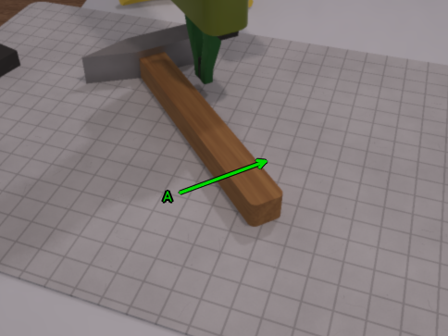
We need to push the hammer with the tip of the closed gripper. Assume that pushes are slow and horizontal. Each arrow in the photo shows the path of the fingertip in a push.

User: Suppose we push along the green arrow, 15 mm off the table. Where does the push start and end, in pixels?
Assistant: From [180, 192] to [265, 161]

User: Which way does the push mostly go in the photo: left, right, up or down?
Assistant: right

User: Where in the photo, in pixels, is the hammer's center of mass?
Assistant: [155, 60]

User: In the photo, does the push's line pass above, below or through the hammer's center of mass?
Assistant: Below it

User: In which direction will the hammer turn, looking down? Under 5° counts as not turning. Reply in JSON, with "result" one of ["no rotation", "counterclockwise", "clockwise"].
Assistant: {"result": "counterclockwise"}
